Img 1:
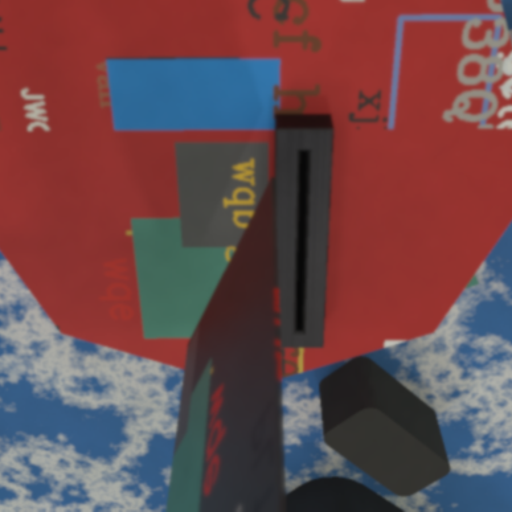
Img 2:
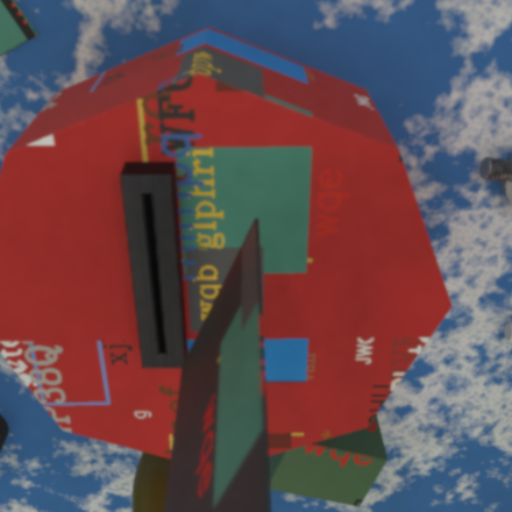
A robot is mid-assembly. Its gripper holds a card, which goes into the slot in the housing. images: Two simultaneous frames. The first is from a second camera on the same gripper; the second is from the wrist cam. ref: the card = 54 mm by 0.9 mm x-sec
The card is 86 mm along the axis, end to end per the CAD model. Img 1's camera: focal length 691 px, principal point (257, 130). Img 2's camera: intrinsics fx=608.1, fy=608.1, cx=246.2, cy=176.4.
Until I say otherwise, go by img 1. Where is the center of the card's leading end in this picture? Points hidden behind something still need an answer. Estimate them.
(228, 266)
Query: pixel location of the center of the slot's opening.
(301, 249)
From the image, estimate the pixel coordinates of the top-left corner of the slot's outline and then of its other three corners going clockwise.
(299, 153), (308, 153), (303, 332), (295, 332)
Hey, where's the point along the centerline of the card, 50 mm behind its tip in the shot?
(216, 448)
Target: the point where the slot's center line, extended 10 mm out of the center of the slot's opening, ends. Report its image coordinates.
(303, 275)
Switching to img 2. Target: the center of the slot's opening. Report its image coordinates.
(155, 281)
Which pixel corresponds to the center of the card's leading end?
(217, 296)
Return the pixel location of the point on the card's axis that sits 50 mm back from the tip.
(208, 456)
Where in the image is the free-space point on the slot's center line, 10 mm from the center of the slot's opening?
(150, 303)
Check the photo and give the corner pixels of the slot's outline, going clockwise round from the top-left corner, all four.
(143, 196), (151, 196), (165, 354), (158, 354)
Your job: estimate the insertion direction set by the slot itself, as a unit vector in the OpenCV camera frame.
[-0.01, -0.46, 0.89]
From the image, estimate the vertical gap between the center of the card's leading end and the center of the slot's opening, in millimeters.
7 mm
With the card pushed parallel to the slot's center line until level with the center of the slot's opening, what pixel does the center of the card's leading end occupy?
(218, 281)
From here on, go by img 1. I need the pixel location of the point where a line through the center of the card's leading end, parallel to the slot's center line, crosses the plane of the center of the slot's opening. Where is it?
(229, 248)
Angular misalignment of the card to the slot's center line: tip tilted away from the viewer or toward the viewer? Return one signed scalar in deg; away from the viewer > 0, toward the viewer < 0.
0
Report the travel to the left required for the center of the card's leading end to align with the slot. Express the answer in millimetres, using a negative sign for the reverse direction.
-18
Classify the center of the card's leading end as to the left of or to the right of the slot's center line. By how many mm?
Left, 18 mm
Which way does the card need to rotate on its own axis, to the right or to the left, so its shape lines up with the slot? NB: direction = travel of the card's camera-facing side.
Left
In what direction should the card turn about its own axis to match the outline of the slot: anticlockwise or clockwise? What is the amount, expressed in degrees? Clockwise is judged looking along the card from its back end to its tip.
Anticlockwise, 23 degrees
